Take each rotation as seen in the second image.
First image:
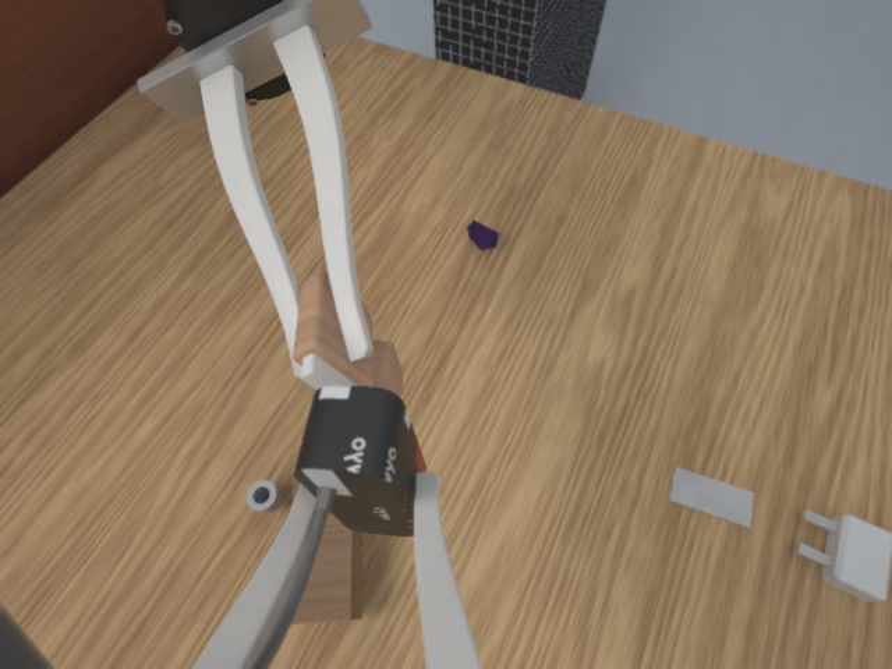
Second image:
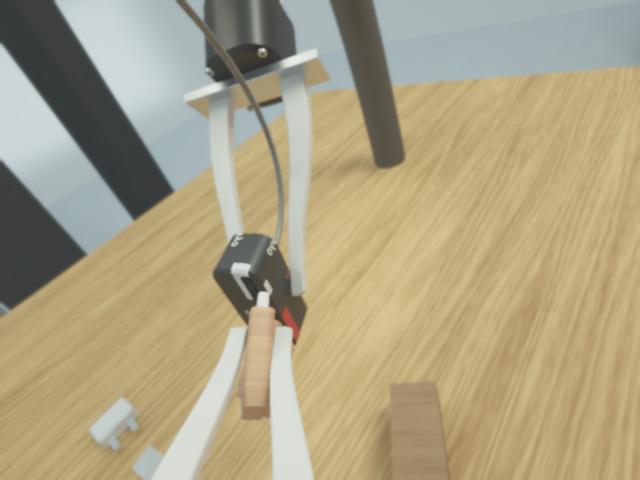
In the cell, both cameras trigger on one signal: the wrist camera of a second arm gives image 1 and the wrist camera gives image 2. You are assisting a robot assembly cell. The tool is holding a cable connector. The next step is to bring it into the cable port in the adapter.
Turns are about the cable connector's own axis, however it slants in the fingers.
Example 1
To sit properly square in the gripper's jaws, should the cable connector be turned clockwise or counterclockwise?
counterclockwise
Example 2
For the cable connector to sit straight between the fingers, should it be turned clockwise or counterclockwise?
counterclockwise
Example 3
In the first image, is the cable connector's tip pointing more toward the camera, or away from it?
toward
